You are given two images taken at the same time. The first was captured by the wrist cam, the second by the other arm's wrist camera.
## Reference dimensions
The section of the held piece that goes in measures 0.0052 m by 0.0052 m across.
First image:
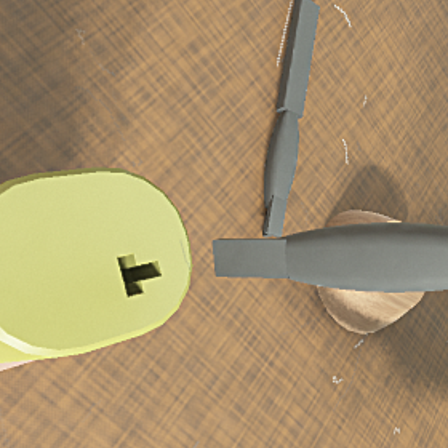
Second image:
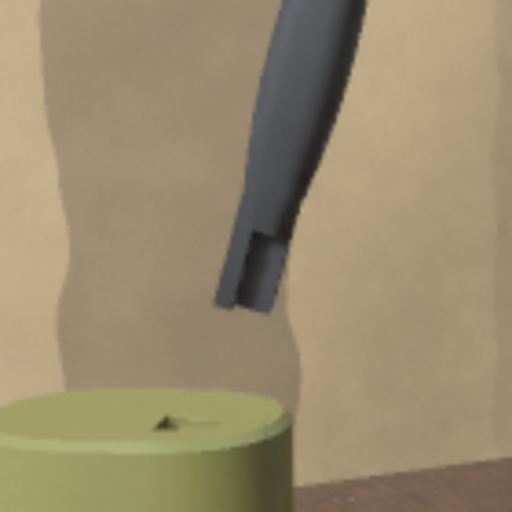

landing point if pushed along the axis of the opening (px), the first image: [179, 266]
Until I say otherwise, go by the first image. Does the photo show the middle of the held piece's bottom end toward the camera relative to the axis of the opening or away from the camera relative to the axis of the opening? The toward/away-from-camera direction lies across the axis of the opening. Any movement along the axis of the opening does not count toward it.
away
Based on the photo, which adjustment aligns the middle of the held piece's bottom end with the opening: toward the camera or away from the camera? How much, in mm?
toward, 6.0 mm
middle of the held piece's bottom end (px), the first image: [224, 255]
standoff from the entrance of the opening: 12.1 mm
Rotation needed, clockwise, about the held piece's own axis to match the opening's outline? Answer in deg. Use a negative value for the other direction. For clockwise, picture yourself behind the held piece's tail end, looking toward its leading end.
-1
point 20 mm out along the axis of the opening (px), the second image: [182, 223]
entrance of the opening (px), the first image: [141, 272]
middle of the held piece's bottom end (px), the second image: [245, 304]
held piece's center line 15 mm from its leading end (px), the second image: [282, 164]
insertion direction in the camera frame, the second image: [0.00, 0.98, 0.19]
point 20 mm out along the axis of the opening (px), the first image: [219, 253]
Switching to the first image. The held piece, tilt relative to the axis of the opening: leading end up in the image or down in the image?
up
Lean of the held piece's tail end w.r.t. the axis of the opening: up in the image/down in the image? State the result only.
down
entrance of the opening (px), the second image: [189, 422]
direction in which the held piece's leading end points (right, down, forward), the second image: [-0.29, 0.87, 0.40]
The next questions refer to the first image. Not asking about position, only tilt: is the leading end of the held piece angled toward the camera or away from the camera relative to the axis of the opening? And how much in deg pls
toward, 18°
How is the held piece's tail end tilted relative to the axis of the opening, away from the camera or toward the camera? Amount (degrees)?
away, 18°
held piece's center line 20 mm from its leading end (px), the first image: [351, 256]
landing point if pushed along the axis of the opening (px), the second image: [248, 425]
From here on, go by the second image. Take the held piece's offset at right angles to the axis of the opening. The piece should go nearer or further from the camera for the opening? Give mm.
Further, 1.8 mm.
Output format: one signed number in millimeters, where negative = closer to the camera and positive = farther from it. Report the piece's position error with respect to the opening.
-1.8
